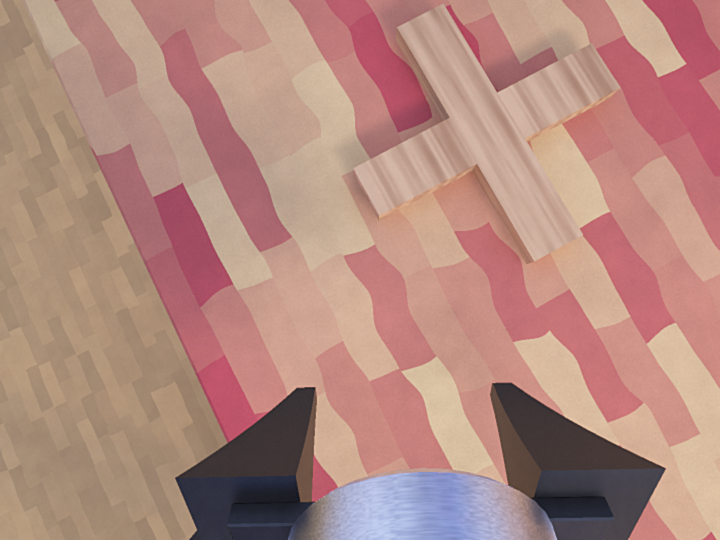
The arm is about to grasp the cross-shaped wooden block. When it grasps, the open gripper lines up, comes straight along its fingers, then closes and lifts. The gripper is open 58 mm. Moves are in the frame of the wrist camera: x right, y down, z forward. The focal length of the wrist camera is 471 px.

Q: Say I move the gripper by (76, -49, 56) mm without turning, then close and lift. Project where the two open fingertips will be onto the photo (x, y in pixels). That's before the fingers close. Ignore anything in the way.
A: (495, 251) and (625, 247)

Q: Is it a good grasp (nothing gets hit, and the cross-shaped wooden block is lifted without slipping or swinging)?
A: No.
